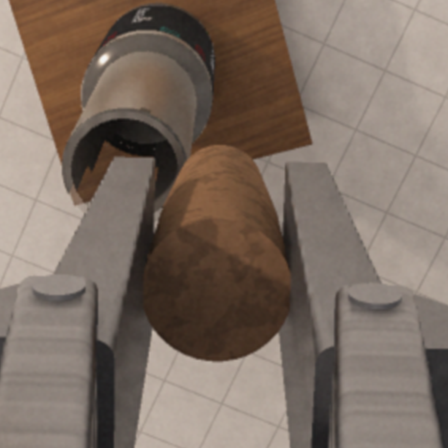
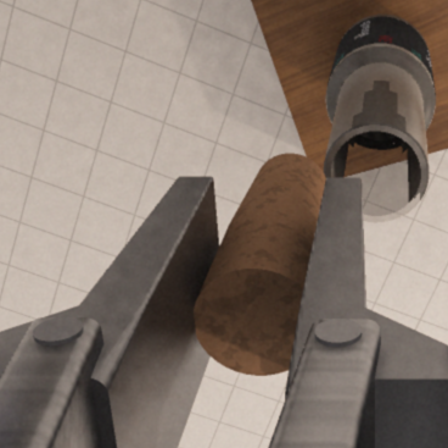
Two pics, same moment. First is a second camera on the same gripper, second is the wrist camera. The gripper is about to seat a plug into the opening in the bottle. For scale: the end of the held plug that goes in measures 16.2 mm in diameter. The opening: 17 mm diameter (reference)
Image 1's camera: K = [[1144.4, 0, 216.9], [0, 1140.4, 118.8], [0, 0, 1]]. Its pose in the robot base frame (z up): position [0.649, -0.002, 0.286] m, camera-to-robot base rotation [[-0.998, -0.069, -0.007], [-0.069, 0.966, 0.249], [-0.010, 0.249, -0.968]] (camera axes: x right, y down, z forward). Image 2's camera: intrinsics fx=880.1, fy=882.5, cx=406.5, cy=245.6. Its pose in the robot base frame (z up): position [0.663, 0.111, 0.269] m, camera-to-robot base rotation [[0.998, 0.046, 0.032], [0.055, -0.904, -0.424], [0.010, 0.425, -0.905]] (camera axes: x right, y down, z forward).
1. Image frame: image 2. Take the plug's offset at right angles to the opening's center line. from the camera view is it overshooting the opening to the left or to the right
to the left
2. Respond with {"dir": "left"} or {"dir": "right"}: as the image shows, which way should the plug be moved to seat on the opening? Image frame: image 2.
{"dir": "right"}
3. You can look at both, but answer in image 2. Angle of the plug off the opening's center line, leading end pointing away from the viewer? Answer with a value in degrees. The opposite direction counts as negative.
-3
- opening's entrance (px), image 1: (124, 170)
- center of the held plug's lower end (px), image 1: (220, 186)
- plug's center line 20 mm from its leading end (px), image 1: (218, 224)
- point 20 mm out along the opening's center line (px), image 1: (112, 211)
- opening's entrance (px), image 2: (376, 174)
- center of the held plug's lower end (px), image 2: (291, 186)
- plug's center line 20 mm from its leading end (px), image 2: (278, 237)
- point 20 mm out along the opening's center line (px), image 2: (373, 216)
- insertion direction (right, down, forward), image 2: [-0.01, -0.42, 0.91]
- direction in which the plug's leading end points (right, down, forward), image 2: [-0.01, -0.47, 0.88]
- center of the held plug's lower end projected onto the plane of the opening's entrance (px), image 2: (295, 173)
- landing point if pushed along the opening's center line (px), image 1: (220, 173)
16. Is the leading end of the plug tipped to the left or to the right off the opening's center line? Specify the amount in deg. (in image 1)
1° right
